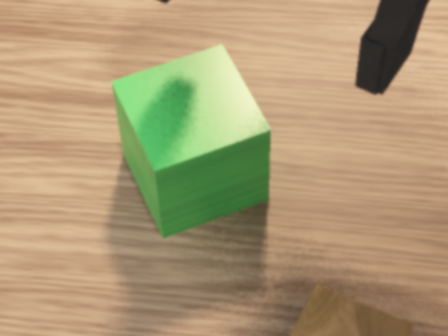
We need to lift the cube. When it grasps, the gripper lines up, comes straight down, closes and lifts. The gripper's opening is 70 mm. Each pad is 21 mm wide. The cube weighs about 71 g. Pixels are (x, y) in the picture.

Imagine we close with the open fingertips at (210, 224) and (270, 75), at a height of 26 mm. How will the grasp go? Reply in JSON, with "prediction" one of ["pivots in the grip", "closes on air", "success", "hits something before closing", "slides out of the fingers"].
{"prediction": "slides out of the fingers"}
